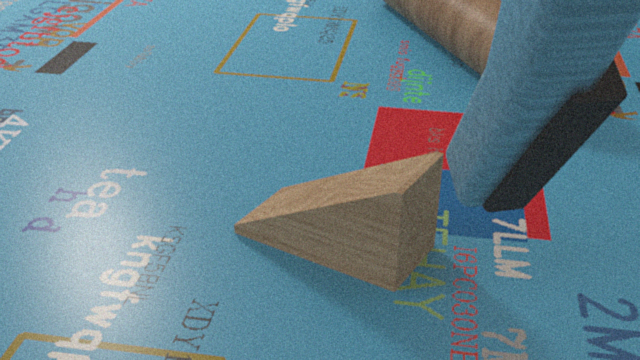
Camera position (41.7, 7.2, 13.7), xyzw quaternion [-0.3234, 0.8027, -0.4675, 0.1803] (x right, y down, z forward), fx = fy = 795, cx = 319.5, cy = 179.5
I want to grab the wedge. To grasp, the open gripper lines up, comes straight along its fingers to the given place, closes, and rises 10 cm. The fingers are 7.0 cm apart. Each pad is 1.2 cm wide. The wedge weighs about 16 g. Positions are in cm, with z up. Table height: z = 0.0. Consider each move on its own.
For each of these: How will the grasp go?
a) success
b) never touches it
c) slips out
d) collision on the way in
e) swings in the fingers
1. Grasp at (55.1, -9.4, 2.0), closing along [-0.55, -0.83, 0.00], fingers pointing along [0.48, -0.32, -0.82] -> c
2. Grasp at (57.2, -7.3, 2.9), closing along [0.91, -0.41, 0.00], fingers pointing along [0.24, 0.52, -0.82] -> b
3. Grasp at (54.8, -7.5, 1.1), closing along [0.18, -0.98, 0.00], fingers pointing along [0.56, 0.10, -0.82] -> a
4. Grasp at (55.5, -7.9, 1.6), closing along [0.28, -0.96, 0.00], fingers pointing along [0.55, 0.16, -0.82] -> a
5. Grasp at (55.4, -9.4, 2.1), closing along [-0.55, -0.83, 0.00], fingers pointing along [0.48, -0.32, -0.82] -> c
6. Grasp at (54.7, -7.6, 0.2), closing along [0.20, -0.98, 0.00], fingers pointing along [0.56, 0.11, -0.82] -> d
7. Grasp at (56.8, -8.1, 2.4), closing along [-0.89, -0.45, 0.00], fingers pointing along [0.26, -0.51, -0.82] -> d
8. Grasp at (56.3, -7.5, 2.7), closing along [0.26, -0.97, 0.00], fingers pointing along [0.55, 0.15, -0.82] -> b
